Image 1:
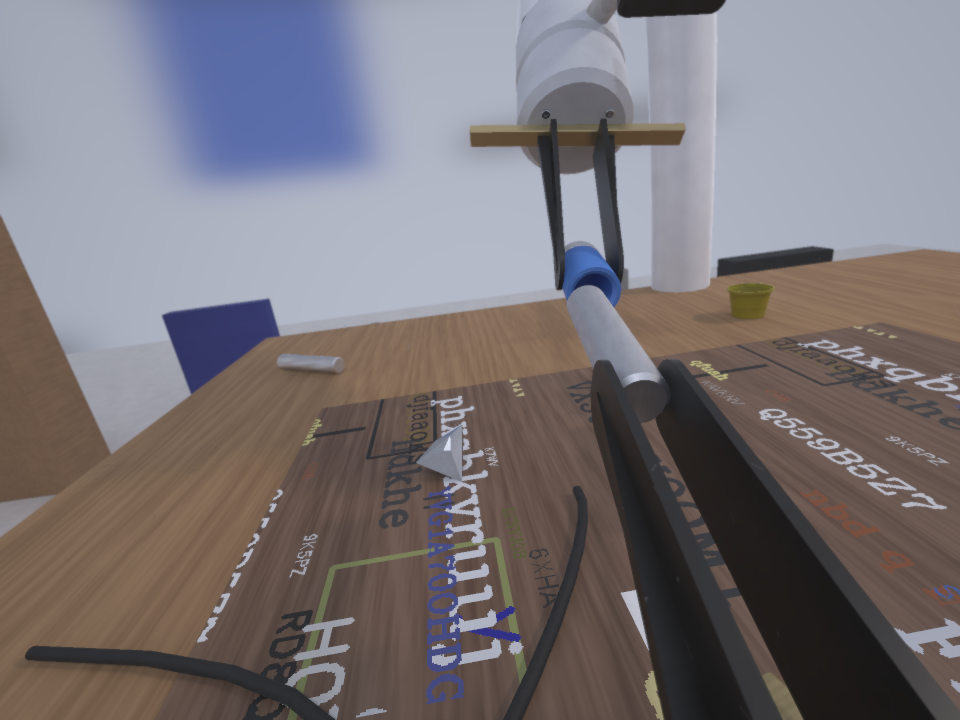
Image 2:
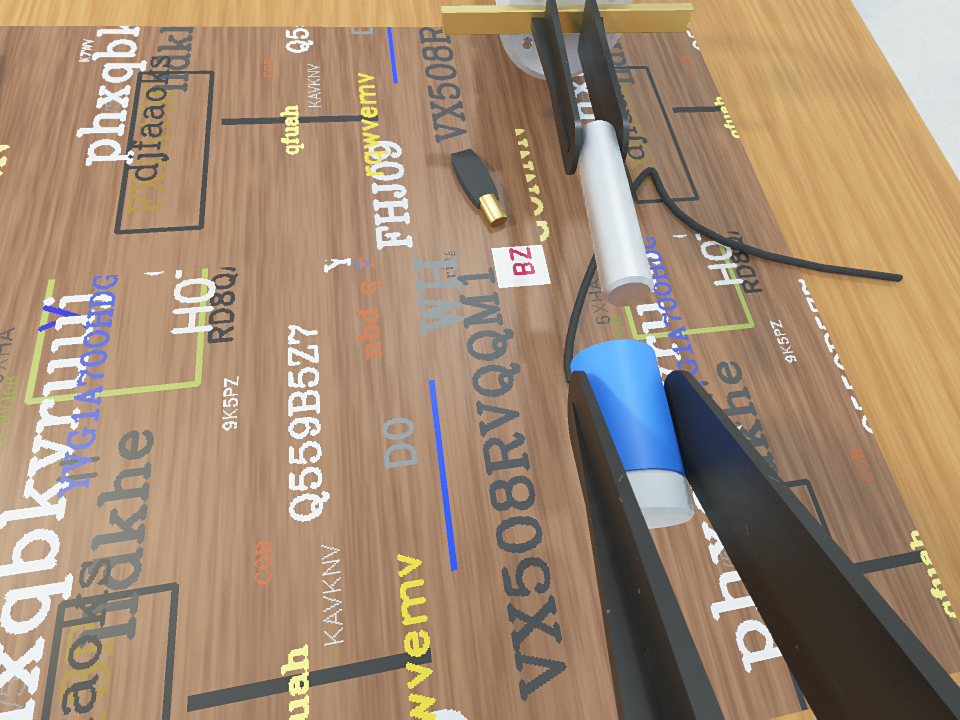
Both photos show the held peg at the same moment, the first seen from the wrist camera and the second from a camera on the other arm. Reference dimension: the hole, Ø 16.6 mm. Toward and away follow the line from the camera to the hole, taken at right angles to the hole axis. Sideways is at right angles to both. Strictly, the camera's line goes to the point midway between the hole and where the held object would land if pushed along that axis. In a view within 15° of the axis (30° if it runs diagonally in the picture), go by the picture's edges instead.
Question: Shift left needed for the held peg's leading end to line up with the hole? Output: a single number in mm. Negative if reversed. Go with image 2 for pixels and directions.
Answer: 8.3
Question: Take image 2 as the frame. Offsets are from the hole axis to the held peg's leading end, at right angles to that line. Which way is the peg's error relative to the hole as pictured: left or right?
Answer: Right
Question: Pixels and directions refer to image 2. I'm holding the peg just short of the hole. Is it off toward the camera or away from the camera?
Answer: It's off toward the camera.
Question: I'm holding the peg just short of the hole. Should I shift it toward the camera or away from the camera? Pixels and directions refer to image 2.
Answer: I should shift it away from the camera.
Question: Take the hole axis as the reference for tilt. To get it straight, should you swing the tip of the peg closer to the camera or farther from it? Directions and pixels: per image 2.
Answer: closer
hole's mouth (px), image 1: [593, 293]
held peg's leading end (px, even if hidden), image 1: [585, 302]
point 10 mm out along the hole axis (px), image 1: [598, 302]
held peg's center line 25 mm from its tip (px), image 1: [599, 328]
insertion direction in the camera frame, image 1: [0.03, -0.49, 0.87]
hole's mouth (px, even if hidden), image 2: [612, 361]
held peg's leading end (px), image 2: [628, 295]
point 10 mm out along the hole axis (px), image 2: [606, 332]
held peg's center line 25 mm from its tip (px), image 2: [614, 231]
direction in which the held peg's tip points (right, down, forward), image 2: [0.03, 0.89, -0.46]
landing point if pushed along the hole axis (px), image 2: [642, 354]
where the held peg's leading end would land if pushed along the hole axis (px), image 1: [577, 284]
